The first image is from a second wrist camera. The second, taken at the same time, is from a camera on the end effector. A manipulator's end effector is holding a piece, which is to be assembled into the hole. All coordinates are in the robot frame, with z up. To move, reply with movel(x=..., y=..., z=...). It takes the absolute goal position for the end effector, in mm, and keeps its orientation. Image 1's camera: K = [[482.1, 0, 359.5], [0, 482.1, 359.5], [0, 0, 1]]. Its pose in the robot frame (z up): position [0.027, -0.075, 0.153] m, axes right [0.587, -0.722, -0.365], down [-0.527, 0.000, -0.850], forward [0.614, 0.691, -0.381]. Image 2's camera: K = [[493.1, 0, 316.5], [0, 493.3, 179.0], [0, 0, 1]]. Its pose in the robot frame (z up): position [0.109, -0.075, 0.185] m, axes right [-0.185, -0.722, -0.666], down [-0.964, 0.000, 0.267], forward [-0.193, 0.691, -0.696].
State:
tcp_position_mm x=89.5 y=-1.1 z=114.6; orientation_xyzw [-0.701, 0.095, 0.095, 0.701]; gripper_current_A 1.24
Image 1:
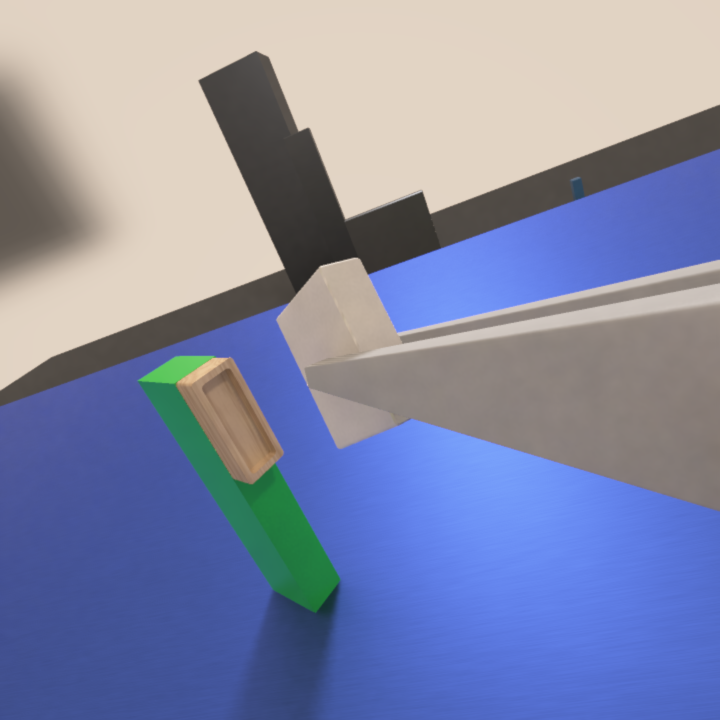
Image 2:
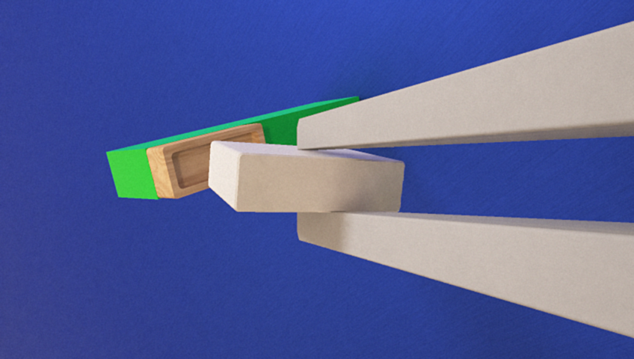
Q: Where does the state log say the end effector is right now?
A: x=89.5 y=-1.1 z=114.6
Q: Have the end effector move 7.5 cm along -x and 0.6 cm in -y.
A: movel(x=14.5, y=-7.1, z=114.6)
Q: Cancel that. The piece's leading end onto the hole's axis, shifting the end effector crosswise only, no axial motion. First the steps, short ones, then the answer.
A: Now at x=89.5 y=-1.1 z=114.6
Move by x=-0.8 y=0.0 z=-18.7
x: 89.5 - 0.8 = 88.7
y: -1.1 + 0.0 = -1.1
z: 114.6 - 18.7 = 95.9
Answer: movel(x=88.7, y=-1.1, z=95.9)
